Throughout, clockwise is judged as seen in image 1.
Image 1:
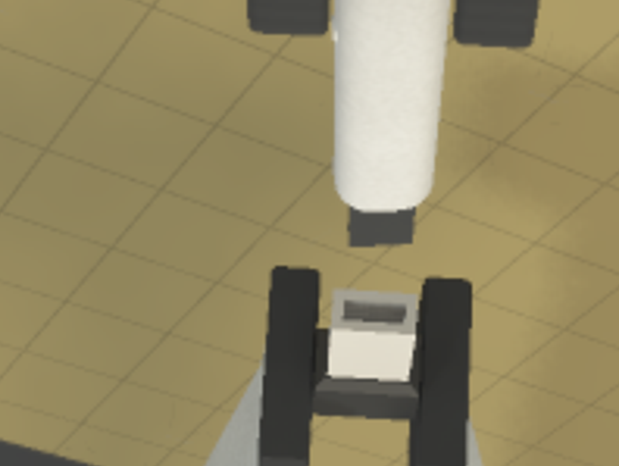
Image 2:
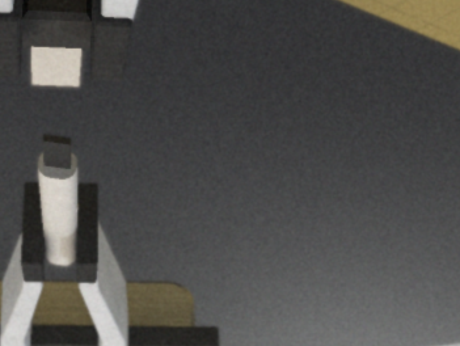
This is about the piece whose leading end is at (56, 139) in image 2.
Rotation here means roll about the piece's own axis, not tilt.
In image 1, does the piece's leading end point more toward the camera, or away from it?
Away
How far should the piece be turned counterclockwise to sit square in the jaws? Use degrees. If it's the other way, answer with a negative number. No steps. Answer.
-7.5
